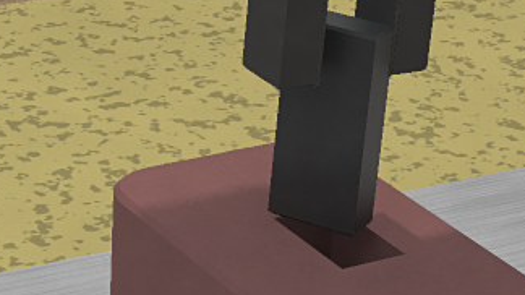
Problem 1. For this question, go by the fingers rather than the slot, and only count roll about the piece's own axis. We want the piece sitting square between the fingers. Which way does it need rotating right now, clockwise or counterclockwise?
It needs rotating clockwise, by 30.7°.
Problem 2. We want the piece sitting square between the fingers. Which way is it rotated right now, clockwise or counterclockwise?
Right now it's rotated counterclockwise, by 30.7°.
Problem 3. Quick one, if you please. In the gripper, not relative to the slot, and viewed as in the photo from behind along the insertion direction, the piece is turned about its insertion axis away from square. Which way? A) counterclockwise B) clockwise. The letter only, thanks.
A
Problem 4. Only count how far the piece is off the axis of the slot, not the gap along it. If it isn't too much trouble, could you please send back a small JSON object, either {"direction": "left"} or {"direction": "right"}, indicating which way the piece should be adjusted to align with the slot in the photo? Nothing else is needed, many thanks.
{"direction": "right"}
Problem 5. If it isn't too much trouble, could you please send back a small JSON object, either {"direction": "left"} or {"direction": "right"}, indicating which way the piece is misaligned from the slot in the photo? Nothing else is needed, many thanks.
{"direction": "left"}
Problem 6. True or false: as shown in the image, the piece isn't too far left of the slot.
False
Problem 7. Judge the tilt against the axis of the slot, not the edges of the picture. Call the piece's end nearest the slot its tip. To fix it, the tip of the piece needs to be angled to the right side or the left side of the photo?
It needs to be angled to the right side.
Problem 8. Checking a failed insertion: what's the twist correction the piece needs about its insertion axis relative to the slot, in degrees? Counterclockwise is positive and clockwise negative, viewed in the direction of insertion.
-30.7°
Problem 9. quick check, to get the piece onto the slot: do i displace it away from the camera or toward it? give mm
toward the camera, 5 mm
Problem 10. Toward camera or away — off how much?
5 mm away from the camera.
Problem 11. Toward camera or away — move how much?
5 mm toward the camera.
